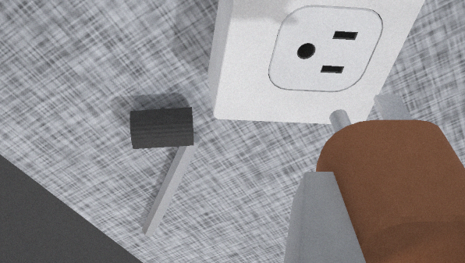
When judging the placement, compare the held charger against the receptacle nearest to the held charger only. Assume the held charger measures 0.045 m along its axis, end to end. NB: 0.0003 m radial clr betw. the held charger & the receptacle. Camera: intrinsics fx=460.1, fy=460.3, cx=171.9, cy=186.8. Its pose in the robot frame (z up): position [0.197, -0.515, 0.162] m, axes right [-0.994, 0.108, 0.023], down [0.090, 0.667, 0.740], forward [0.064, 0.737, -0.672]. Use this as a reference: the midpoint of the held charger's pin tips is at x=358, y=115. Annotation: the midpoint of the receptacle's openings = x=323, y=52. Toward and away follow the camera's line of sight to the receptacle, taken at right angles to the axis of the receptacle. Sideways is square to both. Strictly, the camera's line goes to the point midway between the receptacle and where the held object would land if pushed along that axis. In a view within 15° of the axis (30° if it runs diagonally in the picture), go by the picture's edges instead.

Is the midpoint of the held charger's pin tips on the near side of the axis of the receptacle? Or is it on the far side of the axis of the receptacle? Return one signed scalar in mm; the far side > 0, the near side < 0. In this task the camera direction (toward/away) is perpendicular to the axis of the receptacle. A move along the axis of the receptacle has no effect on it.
-2.0
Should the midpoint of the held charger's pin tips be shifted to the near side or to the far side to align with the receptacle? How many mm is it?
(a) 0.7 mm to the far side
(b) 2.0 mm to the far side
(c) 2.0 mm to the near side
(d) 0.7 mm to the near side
b
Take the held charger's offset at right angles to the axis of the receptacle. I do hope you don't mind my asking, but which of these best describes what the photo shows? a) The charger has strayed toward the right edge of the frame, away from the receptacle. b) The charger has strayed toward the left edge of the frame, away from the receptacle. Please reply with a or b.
a
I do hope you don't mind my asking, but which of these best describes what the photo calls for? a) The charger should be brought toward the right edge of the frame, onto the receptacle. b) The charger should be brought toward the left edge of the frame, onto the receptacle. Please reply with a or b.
b
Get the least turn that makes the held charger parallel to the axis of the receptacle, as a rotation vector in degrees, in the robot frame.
[0, 0, 0]
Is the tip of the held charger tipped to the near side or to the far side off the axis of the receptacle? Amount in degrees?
0 degrees
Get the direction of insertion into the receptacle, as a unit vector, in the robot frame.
[0.00, 0.00, -1.00]
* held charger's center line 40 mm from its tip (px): x=412, y=232
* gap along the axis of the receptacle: 36.2 mm
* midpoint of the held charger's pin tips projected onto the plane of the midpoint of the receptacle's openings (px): x=326, y=45
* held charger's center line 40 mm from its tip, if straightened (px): x=413, y=232
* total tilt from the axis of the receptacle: 0 degrees
